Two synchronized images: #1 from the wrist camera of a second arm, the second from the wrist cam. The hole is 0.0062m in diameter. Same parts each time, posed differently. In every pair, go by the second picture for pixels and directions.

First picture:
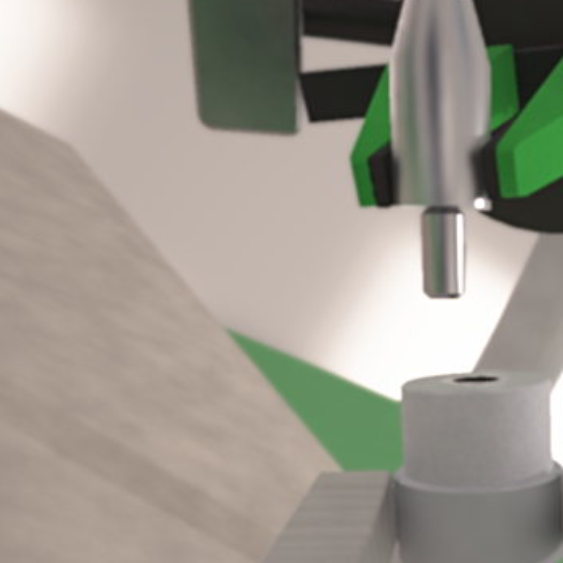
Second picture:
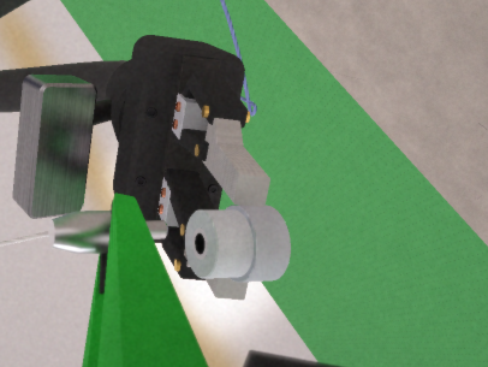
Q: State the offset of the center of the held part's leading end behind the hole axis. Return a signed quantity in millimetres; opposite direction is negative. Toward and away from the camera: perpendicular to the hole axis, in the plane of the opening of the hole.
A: 1.1

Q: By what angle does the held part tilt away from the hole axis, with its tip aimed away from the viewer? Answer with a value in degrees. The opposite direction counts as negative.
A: -1

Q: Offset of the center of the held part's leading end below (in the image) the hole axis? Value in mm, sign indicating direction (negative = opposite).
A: -4.3

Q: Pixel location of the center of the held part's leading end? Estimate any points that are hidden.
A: (165, 229)

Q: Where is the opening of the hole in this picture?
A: (199, 243)

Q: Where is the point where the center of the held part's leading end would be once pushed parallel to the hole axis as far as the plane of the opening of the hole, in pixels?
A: (197, 229)

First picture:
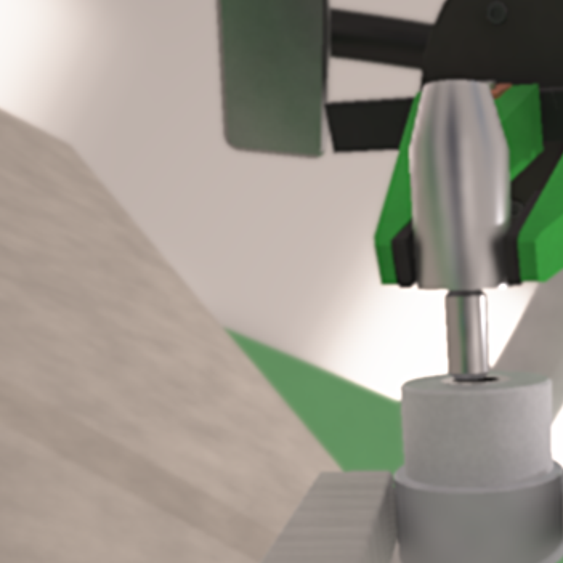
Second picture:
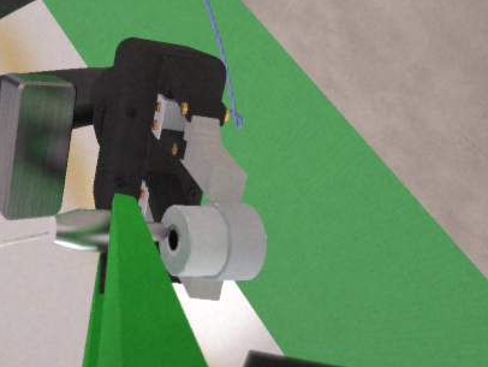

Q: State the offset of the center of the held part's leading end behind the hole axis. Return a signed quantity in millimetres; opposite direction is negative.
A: 3.7

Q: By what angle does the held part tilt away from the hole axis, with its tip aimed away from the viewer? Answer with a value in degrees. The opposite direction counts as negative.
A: 0

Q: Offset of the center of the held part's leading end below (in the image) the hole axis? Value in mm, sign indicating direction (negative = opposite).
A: -2.3

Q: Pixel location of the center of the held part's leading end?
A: (164, 231)

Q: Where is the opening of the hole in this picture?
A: (173, 240)

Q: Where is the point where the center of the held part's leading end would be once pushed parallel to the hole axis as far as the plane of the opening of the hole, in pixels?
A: (167, 232)

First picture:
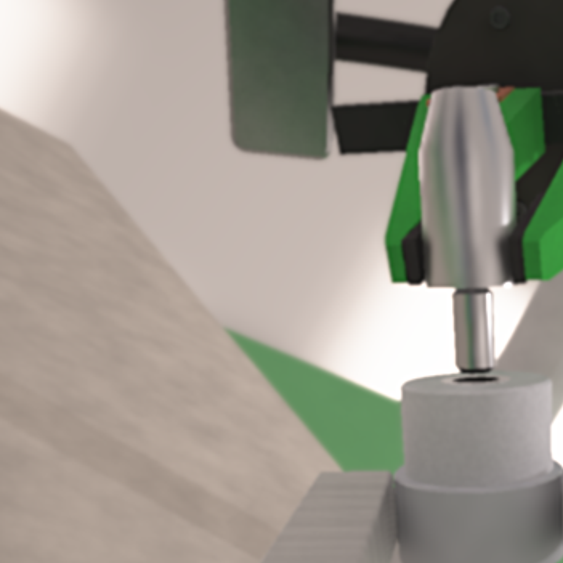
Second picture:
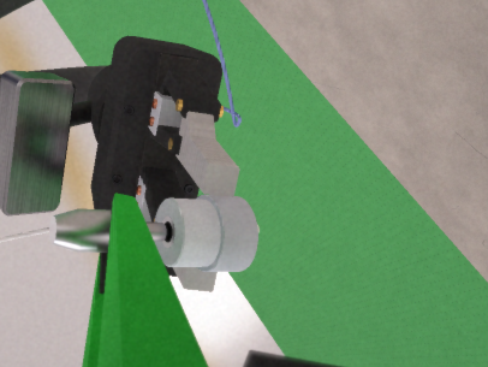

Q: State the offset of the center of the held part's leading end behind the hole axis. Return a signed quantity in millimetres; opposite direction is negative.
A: 0.0

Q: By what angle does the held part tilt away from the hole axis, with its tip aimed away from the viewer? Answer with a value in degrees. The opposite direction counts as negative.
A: 0

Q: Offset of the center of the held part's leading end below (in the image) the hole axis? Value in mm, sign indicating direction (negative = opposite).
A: 0.0

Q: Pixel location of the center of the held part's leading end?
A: (164, 231)

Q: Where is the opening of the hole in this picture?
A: (167, 232)

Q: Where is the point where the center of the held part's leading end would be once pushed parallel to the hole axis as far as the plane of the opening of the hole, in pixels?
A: (167, 232)

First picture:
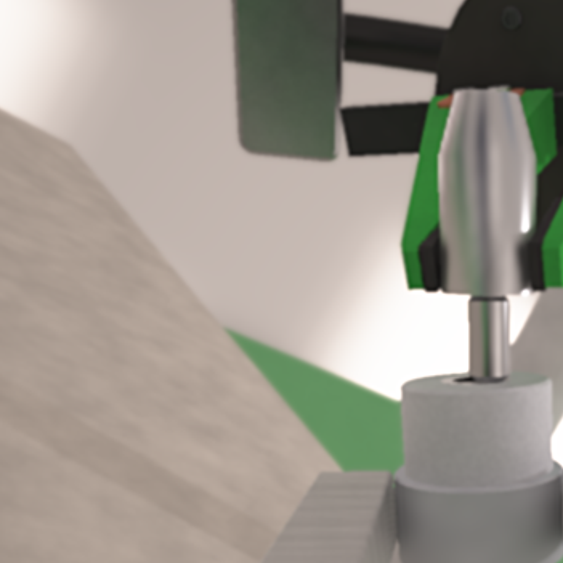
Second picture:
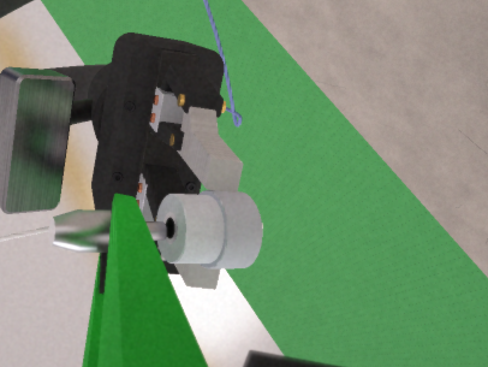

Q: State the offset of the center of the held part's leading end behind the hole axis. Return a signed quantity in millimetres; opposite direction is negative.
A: 2.8

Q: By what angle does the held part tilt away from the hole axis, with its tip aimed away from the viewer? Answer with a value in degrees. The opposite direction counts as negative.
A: -2

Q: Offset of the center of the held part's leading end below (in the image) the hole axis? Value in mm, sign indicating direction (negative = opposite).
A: 0.8

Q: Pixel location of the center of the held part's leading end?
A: (165, 230)

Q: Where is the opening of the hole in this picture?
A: (170, 228)

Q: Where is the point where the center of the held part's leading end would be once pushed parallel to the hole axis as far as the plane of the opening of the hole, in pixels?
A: (165, 230)

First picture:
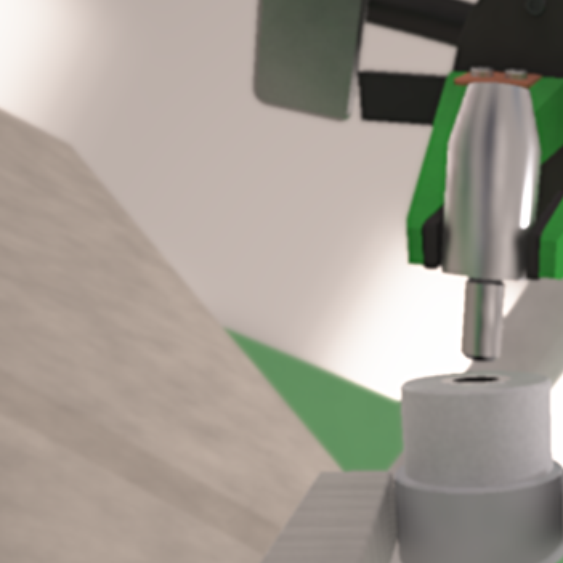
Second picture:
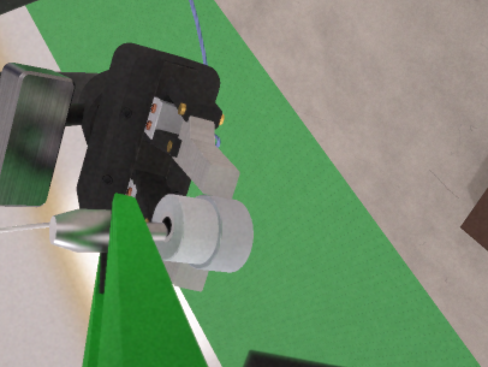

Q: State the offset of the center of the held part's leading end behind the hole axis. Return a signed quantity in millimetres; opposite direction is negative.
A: -3.2

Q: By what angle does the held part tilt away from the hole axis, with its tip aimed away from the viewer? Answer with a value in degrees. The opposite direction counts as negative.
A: -4

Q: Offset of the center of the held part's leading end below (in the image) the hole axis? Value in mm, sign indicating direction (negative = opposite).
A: 1.6

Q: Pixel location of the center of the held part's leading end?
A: (164, 231)

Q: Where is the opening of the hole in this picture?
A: (166, 226)

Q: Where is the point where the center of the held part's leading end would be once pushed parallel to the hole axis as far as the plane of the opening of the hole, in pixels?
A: (171, 232)

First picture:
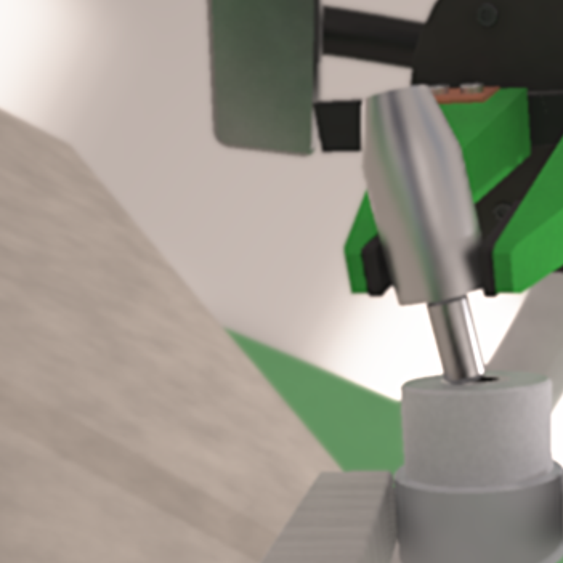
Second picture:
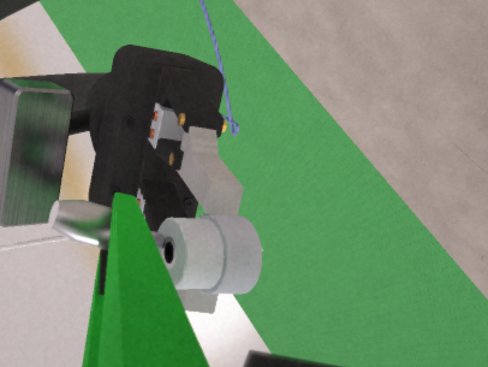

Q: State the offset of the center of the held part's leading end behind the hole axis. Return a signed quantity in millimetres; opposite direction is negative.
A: 3.4

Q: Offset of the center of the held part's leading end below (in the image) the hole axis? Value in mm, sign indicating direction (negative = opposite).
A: -2.6

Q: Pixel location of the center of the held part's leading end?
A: (161, 243)

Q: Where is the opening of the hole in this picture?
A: (169, 252)

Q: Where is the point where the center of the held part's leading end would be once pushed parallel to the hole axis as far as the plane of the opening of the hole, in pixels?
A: (163, 243)
